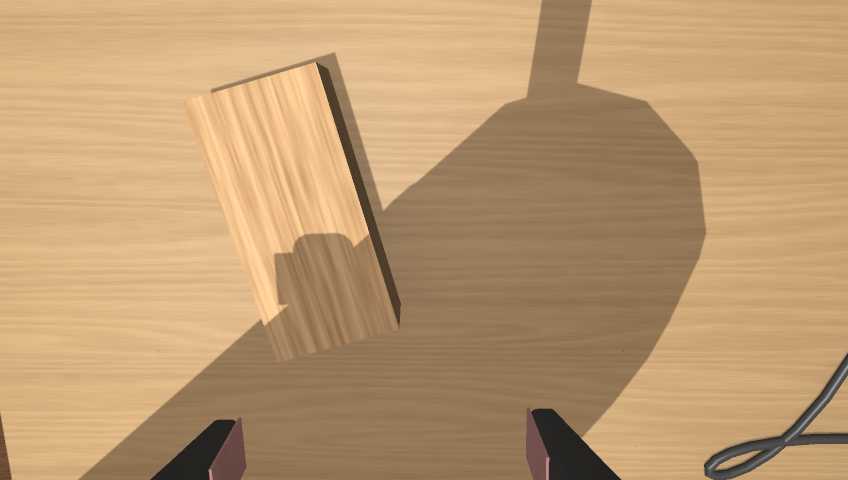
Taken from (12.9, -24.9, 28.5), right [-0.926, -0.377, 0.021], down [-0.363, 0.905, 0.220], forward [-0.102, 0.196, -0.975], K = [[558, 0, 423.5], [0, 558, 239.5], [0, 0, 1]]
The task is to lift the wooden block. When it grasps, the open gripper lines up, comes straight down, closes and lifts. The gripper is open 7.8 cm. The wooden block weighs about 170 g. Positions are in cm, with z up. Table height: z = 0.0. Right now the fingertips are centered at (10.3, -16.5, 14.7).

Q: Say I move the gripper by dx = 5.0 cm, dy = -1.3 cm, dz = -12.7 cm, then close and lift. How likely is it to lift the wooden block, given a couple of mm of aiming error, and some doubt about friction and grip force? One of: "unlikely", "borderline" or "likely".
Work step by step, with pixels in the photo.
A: Open fingertips: (231, 234) and (392, 229)
Their height above the table: 1.9 cm
Way in: clear.
The fingers overlap it by 1.7 cm from their tips.
Width at the pads: 6.5 cm
Once gripped, the pads press on it about 15° from head-on.
Weight: about 170 g
Center of mass: (303, 214), 0.9 cm horizontally from the middle of where it's gripped
The pads can hold that.
Answer: likely
